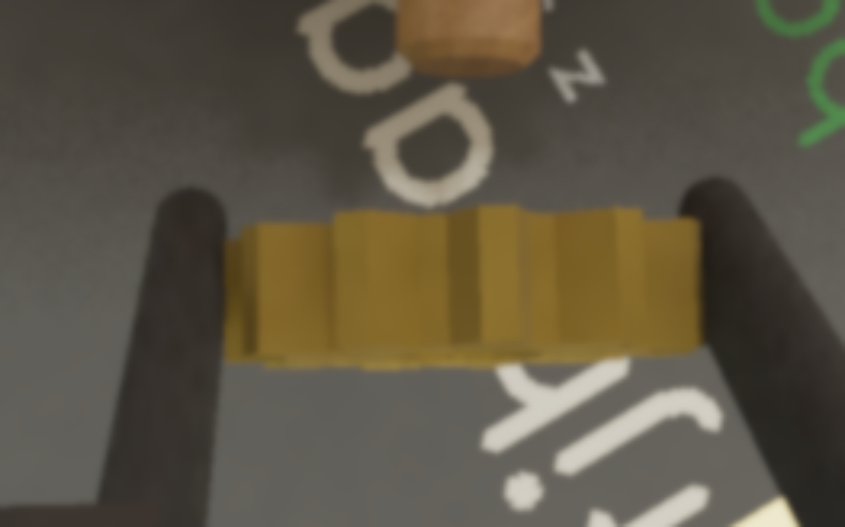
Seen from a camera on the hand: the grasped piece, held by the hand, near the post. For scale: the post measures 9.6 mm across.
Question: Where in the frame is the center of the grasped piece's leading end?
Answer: (460, 234)
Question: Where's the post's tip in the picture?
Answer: (468, 66)
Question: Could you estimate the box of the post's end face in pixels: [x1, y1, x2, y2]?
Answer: [412, 55, 524, 77]
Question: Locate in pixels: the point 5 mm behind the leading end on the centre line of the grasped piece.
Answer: (463, 310)
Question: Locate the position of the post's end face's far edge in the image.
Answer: (467, 77)
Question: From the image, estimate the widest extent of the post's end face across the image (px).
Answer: 112
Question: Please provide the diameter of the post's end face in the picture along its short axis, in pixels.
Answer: 22
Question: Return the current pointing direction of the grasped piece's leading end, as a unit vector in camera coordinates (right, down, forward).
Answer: [-0.02, -0.98, 0.20]
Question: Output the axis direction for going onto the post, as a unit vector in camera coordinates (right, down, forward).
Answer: [0.01, -0.98, 0.20]
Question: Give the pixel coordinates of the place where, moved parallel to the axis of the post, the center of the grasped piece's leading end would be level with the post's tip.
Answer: (460, 72)
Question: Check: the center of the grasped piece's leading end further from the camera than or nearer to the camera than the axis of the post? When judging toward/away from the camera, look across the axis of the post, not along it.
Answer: further
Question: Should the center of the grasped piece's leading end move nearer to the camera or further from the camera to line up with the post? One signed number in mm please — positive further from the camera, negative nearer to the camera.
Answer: -2.0
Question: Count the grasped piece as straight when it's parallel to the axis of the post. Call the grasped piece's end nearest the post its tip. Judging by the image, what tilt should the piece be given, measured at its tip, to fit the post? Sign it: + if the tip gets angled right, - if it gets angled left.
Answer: 2°
